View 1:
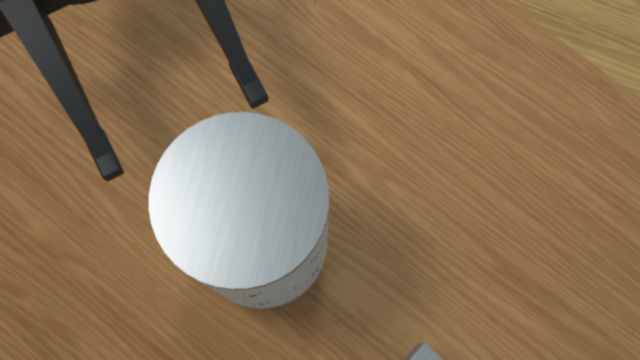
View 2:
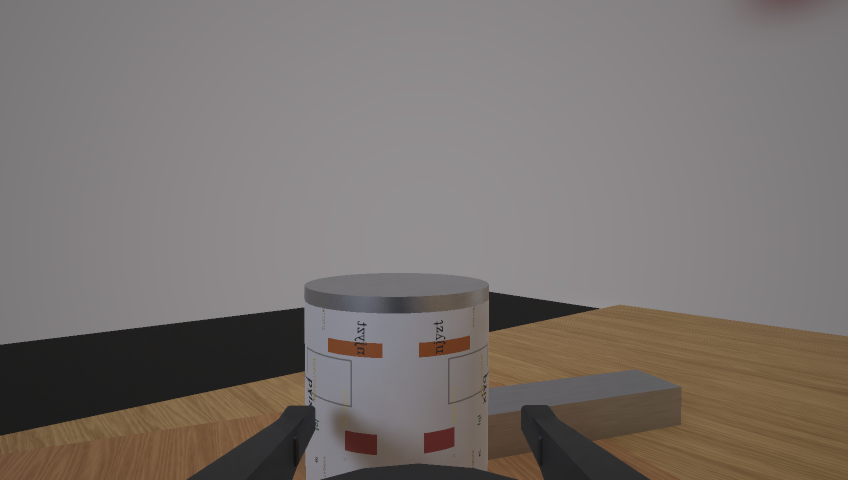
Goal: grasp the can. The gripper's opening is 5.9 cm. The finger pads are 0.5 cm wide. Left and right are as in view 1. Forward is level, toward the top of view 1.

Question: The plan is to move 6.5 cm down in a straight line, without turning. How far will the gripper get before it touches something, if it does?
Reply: About 5.6 cm
